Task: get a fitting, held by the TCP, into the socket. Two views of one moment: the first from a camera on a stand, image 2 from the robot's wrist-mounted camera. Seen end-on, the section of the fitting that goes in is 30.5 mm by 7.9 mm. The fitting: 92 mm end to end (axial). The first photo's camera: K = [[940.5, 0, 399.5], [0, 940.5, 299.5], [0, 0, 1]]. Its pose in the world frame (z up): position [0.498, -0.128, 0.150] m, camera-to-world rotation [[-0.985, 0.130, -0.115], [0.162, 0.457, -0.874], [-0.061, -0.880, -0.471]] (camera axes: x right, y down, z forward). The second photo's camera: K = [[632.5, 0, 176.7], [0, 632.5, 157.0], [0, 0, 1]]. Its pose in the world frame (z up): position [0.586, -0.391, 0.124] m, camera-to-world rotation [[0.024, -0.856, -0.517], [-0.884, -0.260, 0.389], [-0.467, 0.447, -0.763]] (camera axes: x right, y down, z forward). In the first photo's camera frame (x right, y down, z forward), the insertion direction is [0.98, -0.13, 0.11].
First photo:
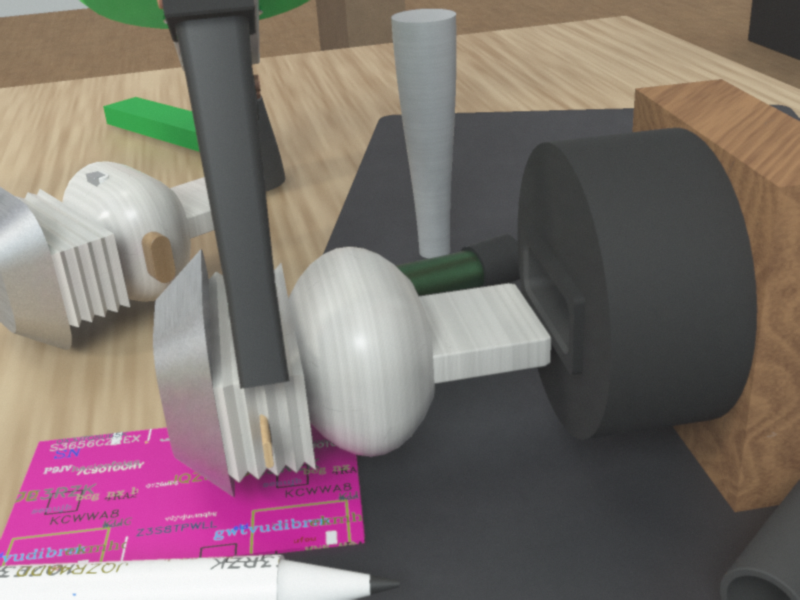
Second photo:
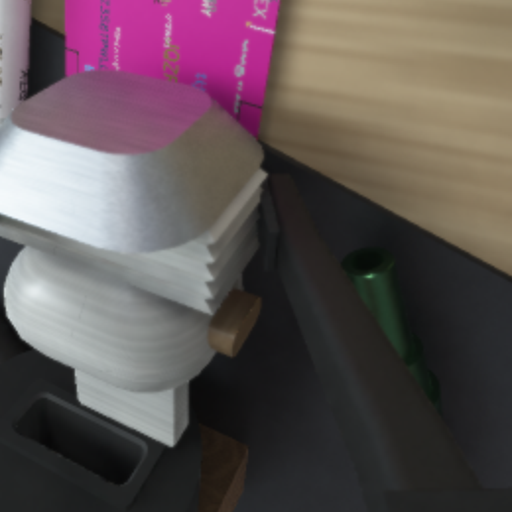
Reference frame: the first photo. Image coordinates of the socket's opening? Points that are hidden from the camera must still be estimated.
x=544, y=295
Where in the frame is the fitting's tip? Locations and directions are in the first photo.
x=531, y=322
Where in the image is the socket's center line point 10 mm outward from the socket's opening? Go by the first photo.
x=504, y=301
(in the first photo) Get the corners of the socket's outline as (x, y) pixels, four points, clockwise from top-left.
x=524, y=243, x=568, y=307, x=567, y=353, x=524, y=286
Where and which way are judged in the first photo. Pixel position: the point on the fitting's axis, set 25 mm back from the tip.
x=436, y=336
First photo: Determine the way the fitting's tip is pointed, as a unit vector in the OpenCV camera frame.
[0.98, -0.14, 0.14]
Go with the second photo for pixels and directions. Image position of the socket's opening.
x=78, y=436
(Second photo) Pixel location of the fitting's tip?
x=132, y=414
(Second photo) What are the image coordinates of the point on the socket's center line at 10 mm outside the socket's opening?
x=76, y=411
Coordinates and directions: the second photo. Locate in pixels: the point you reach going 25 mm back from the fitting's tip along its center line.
x=128, y=348
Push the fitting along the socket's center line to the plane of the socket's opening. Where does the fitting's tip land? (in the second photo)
x=132, y=415
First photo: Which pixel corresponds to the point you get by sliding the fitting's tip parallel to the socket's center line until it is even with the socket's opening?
x=533, y=321
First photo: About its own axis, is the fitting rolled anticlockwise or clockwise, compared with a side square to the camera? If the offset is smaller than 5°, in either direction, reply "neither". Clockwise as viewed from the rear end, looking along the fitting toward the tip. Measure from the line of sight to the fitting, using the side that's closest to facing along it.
Clockwise
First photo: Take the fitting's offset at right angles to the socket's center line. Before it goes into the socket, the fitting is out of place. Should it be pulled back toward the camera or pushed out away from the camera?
Pulled back
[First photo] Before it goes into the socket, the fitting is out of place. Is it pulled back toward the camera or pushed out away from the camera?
Pushed out
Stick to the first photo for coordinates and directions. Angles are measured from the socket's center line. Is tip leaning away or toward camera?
away
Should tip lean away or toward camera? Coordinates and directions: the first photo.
toward
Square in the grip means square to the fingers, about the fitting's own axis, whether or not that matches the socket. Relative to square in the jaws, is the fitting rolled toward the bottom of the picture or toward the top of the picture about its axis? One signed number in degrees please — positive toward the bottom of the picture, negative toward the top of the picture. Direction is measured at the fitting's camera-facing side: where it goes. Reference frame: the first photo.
29
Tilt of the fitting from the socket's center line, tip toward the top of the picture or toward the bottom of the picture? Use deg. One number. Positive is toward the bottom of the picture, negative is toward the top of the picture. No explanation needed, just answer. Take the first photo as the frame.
-1
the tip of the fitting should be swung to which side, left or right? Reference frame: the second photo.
left
